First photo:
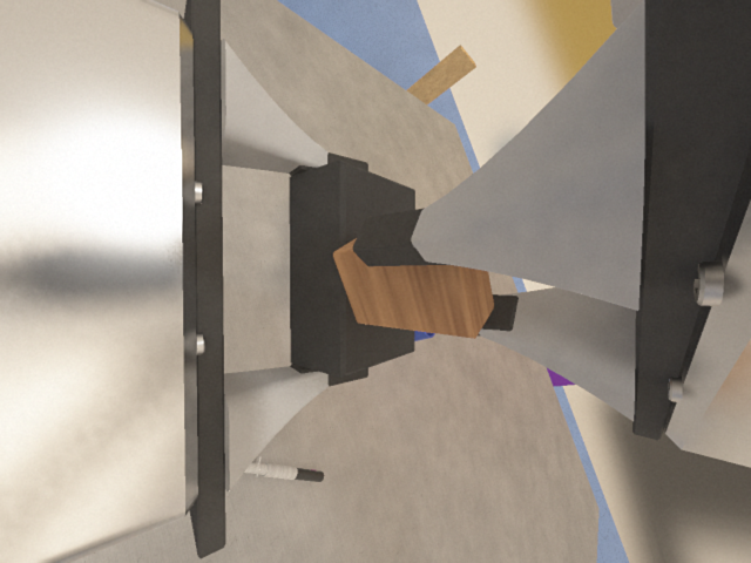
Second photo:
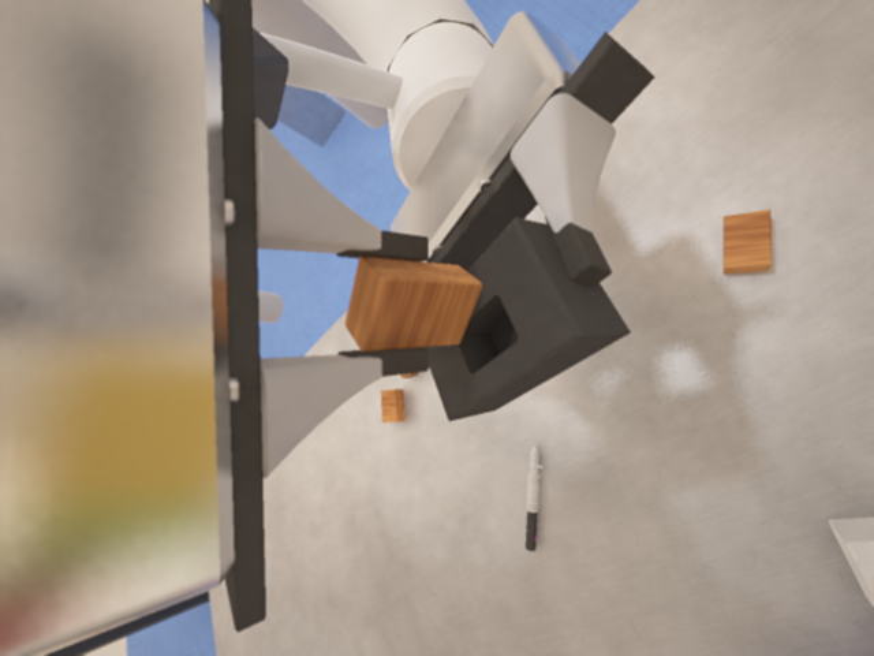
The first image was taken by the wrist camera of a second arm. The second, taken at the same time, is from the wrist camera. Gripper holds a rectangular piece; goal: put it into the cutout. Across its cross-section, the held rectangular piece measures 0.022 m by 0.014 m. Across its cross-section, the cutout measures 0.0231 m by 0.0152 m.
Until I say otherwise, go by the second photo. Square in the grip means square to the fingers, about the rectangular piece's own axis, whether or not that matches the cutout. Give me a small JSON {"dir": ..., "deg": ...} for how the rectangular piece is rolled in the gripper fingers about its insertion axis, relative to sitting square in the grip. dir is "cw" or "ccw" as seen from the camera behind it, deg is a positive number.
{"dir": "cw", "deg": 30}

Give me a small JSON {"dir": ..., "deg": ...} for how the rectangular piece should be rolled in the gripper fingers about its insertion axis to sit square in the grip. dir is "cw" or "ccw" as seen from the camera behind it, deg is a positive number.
{"dir": "ccw", "deg": 30}

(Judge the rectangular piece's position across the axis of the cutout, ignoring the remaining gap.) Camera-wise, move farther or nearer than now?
Nearer

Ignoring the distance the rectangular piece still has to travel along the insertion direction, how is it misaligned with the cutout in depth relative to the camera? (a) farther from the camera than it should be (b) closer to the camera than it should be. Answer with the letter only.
a

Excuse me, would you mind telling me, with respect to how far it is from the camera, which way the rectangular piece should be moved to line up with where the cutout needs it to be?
Nearer the camera

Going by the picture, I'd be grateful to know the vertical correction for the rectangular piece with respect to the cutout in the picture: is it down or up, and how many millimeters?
Down, 9.9 mm

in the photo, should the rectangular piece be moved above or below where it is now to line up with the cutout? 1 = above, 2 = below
2

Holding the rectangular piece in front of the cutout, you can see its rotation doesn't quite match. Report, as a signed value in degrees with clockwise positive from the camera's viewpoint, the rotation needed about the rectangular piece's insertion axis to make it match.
+27 degrees

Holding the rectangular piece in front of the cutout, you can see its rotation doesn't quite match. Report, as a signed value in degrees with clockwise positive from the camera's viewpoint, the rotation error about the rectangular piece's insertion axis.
-27 degrees

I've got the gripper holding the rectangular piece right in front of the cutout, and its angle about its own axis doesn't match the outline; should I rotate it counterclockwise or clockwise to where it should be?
Rotate it 27° clockwise.
